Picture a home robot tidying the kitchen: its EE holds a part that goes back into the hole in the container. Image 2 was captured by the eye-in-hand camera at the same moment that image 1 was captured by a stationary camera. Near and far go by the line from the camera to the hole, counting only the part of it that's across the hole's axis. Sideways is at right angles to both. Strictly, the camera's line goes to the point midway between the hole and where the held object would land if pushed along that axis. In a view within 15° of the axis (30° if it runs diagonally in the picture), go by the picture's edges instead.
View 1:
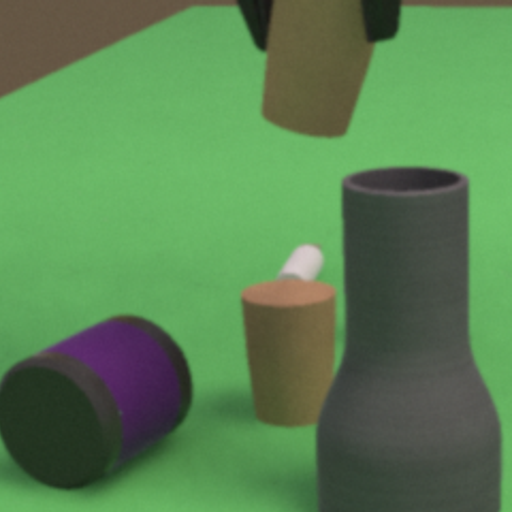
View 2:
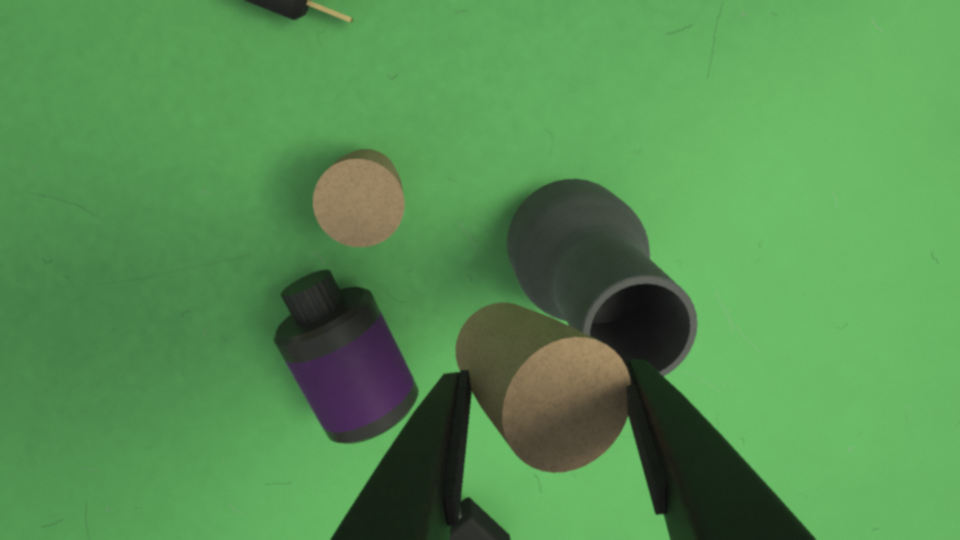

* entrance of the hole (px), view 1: [405, 179]
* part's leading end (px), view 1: [304, 121]
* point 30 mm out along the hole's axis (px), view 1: [403, 57]
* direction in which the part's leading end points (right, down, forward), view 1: [-0.23, 0.86, 0.46]
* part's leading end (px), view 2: [499, 346]
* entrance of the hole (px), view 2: [640, 332]
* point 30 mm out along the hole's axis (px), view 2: [680, 384]
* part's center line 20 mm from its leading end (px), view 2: [530, 373]
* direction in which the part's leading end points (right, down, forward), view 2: [-0.33, -0.20, 0.92]
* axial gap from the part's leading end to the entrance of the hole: 9 mm
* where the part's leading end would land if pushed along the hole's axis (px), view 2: [494, 332]
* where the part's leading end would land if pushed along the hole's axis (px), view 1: [305, 156]

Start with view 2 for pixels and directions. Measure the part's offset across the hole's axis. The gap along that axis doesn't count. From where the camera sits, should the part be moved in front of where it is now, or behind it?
behind

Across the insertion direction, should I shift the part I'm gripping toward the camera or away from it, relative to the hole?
I should shift it away from the camera.

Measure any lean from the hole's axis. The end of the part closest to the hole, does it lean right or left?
It leans left.

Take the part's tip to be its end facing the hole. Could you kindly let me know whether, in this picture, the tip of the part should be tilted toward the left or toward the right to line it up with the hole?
The tip should be tilted toward the right.
